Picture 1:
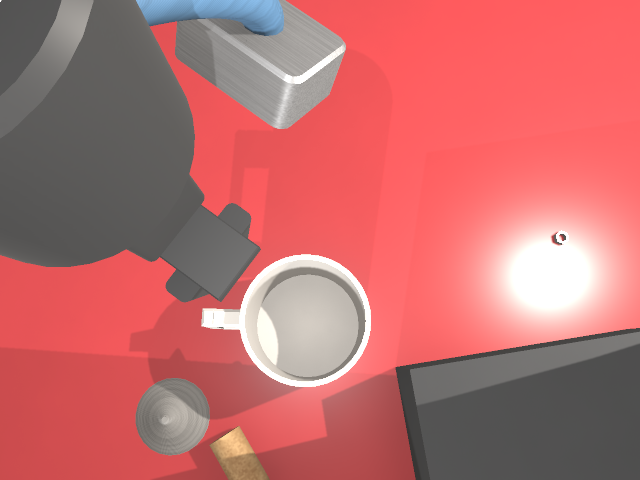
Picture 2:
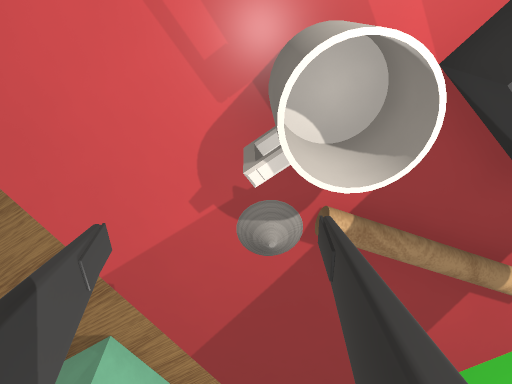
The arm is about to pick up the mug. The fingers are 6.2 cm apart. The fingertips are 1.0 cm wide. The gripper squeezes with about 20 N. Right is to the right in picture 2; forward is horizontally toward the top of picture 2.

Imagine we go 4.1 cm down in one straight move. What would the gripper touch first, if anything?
Nothing
